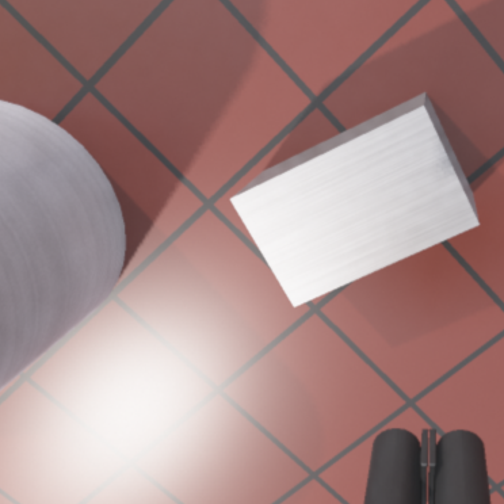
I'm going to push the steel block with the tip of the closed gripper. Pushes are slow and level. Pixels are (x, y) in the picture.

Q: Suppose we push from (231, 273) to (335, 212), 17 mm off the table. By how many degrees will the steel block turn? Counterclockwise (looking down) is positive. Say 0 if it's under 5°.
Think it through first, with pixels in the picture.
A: In the picture, it goes mostly right.
The center of mass is at (362, 196).
The push's line passes through the center of mass.
Pushing right, through the center of mass, slides it with almost no turn.
Answer: 0
